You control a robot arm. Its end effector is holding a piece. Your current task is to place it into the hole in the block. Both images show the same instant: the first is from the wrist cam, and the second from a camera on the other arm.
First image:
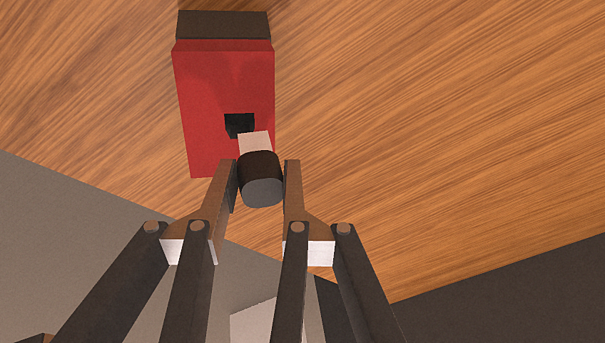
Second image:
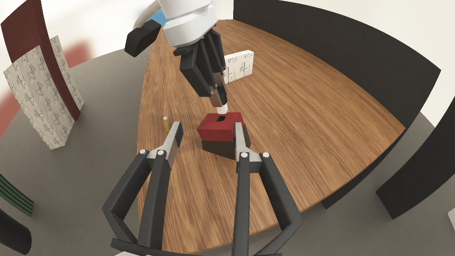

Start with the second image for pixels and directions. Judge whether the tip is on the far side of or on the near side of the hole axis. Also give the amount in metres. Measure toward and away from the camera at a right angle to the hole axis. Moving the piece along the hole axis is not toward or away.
0.0021 m to the far side
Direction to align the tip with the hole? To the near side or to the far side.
near side
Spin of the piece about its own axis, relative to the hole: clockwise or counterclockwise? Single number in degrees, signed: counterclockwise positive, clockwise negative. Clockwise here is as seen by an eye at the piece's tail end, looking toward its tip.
4
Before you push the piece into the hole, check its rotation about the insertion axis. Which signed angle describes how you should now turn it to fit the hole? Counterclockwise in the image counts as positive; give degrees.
-4°
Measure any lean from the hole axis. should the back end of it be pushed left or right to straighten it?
left
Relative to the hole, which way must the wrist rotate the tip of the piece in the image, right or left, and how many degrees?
Right, 8 degrees
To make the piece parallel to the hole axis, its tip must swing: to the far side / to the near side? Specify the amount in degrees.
3° to the near side
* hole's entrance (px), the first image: [240, 126]
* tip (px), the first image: [253, 143]
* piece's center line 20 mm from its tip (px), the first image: [258, 169]
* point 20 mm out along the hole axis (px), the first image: [241, 145]
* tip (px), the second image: [223, 111]
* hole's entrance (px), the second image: [221, 118]
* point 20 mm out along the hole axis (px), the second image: [217, 108]
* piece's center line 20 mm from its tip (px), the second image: [221, 101]
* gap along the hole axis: 0.0097 m
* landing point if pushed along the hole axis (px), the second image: [225, 116]
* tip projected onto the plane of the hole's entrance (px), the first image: [252, 134]
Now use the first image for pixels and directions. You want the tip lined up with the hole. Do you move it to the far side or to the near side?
near side
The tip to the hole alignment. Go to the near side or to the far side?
near side
